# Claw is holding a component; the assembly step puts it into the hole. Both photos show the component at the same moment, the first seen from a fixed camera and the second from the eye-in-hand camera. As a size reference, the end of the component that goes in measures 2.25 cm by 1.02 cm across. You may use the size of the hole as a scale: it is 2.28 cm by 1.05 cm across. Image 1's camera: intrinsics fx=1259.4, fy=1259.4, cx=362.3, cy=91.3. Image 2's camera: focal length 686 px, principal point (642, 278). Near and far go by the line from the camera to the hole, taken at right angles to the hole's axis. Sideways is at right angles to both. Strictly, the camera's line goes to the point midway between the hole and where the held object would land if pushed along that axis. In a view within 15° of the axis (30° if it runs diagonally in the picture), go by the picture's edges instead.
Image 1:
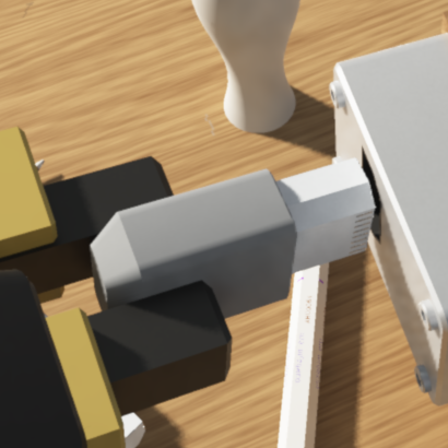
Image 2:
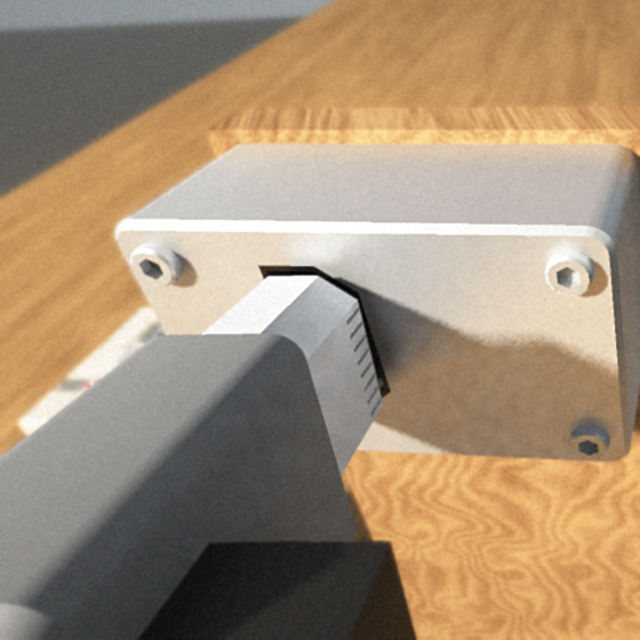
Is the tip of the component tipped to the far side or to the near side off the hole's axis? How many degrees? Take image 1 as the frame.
8° to the far side
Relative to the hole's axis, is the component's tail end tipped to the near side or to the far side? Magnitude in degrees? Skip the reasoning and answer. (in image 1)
8° to the near side
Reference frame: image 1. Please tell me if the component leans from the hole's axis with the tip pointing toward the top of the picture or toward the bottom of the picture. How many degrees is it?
1° up
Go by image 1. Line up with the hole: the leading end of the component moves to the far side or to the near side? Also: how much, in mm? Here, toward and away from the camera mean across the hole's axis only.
1.3 mm to the far side
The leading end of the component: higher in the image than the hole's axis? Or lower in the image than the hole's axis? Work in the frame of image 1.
lower
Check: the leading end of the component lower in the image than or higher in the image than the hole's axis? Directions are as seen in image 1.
lower
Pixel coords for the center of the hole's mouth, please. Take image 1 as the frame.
(371, 200)
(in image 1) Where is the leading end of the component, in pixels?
(360, 209)
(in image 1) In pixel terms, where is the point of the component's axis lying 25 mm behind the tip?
(244, 245)
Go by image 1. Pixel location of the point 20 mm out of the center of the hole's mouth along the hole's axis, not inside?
(277, 228)
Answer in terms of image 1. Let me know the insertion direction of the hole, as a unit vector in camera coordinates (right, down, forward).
[0.94, -0.26, 0.19]
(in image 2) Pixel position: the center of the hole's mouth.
(332, 343)
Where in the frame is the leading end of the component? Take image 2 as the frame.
(332, 353)
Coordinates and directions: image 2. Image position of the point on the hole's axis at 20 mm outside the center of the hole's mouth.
(245, 460)
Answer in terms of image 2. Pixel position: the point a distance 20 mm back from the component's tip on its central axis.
(248, 460)
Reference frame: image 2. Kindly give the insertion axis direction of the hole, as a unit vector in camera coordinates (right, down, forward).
[0.10, -0.55, 0.83]
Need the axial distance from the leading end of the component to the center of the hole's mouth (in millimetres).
2.8
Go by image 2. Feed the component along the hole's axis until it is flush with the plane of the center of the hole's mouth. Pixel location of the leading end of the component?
(342, 340)
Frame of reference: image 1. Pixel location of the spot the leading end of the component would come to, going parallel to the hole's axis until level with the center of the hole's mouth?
(374, 205)
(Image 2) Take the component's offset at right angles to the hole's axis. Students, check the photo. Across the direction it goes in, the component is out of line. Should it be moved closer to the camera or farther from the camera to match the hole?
Farther
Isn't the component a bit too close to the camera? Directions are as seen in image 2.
Yes
